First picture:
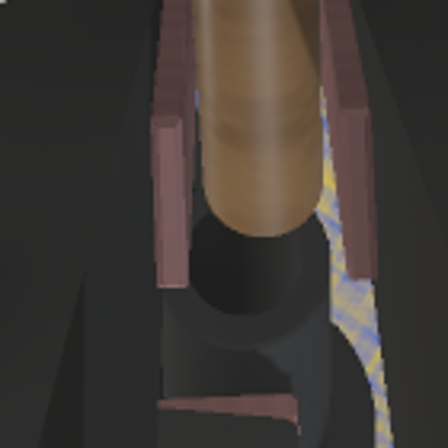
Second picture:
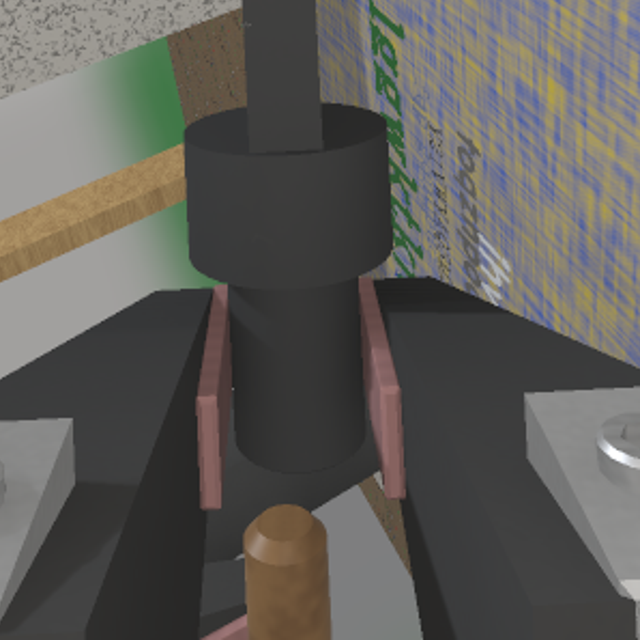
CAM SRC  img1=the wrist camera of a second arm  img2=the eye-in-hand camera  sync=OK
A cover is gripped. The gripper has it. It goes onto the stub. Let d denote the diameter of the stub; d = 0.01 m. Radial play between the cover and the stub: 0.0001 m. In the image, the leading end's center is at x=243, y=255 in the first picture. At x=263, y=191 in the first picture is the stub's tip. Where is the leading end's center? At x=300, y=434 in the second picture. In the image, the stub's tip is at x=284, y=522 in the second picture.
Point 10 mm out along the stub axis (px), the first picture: x=267, y=272
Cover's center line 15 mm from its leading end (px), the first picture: x=246, y=367
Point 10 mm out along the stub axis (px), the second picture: x=280, y=436
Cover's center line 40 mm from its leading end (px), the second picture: x=283, y=91
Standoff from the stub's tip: 11.3 mm
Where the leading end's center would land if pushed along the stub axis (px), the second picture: x=305, y=532
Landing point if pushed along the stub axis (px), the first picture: x=239, y=165
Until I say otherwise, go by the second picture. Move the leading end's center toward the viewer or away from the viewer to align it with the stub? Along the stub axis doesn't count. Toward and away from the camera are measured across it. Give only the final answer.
Away
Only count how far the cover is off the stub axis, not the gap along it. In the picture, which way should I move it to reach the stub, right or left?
left
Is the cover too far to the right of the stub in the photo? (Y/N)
Y
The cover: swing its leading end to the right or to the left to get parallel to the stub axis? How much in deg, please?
0 deg
